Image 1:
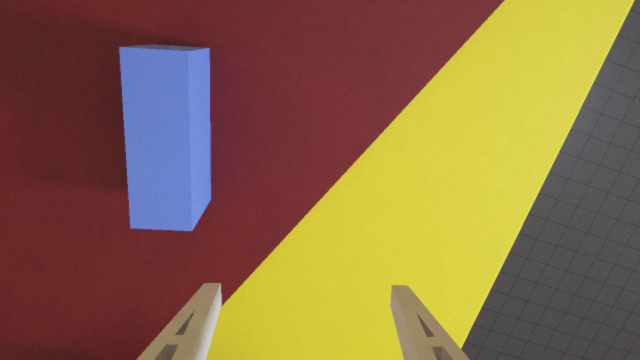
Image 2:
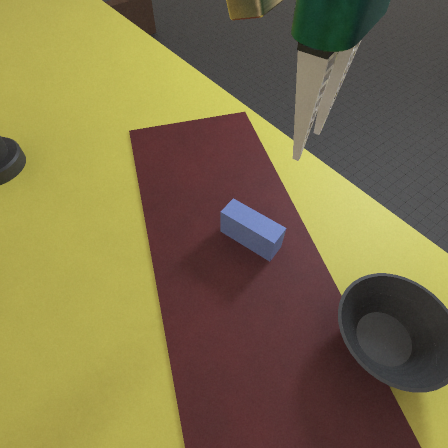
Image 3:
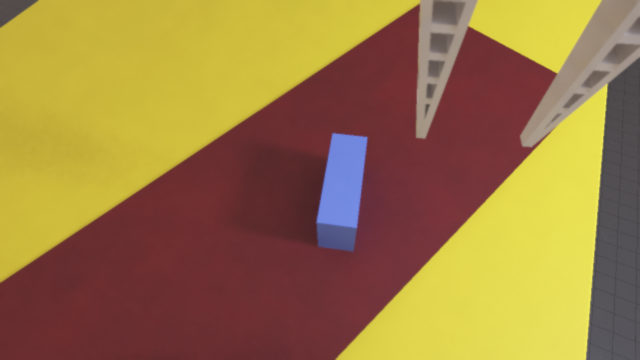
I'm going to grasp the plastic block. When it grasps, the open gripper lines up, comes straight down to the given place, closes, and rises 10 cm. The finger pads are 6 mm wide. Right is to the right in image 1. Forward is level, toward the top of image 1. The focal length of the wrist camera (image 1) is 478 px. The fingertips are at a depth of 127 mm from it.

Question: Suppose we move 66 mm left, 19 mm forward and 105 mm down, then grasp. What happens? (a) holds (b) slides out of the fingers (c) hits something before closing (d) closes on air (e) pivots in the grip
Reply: a

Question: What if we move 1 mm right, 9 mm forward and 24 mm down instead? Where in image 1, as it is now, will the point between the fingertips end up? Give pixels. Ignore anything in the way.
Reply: [310, 226]

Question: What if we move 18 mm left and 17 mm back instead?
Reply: [242, 349]

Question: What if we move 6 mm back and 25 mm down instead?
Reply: [307, 269]

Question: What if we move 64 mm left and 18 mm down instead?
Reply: [91, 264]

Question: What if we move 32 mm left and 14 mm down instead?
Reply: [195, 271]

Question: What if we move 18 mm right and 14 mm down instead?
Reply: [367, 268]

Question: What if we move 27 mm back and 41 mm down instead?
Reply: [307, 300]
